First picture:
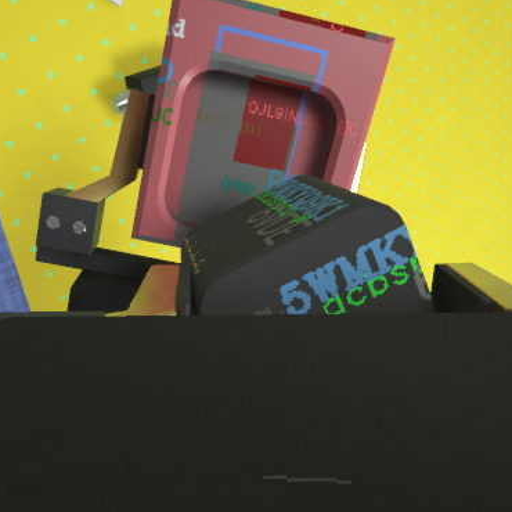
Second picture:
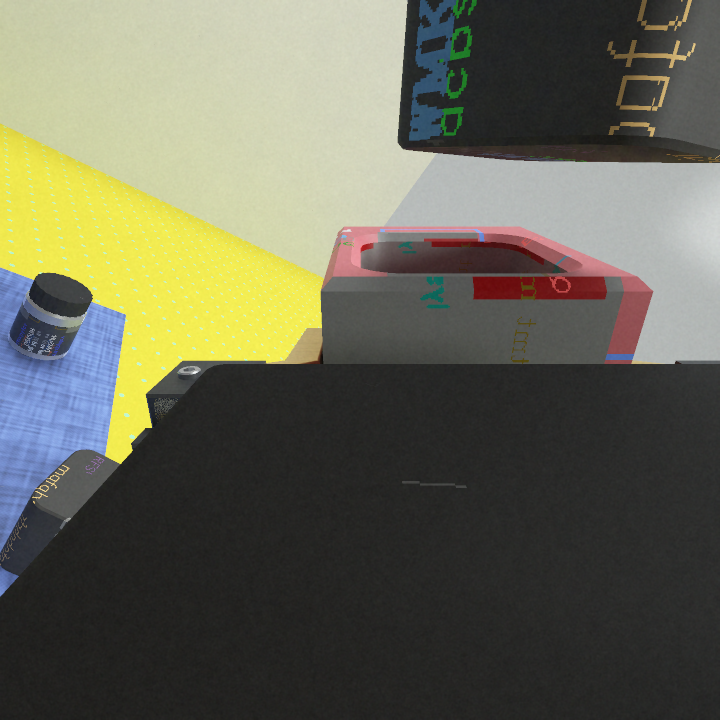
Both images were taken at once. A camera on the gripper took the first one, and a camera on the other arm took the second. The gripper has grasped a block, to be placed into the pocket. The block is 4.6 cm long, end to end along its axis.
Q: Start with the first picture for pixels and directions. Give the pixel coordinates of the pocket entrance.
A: [250, 162]
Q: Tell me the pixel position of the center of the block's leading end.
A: [276, 273]
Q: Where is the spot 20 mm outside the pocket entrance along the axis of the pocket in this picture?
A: [260, 171]
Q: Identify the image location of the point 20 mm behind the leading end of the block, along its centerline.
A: [294, 296]
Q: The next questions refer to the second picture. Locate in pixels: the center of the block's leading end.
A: [556, 155]
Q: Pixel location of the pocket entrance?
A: [452, 249]
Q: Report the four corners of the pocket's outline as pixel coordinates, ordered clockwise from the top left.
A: [360, 234], [513, 234], [588, 271], [360, 271]
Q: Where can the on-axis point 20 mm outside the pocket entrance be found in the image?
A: [460, 154]
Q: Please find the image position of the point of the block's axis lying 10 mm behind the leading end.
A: [571, 83]
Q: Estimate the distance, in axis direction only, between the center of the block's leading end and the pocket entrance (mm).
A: 19.7
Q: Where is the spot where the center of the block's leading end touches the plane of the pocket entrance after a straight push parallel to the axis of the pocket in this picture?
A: [534, 274]
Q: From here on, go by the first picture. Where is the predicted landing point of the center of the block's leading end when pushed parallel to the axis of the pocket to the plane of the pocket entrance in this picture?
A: [264, 254]
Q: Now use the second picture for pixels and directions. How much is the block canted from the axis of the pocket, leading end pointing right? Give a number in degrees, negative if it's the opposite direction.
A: -2
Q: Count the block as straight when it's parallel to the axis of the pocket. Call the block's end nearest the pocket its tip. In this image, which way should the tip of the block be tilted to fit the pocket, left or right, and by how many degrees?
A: Right, 2 degrees
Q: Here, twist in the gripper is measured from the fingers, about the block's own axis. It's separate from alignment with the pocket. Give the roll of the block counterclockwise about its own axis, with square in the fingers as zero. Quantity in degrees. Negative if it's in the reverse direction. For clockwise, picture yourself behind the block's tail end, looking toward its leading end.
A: 26
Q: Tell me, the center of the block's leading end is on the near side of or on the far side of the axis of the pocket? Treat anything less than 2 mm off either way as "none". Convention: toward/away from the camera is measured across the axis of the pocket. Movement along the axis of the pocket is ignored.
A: near side
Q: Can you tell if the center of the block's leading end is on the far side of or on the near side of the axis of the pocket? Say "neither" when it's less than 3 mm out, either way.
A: near side
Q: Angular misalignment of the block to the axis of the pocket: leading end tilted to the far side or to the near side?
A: near side
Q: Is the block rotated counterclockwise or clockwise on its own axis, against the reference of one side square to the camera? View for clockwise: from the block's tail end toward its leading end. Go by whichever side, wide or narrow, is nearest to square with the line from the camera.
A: clockwise
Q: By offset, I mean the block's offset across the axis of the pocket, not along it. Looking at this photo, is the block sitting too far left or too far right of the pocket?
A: It's sitting too far right.
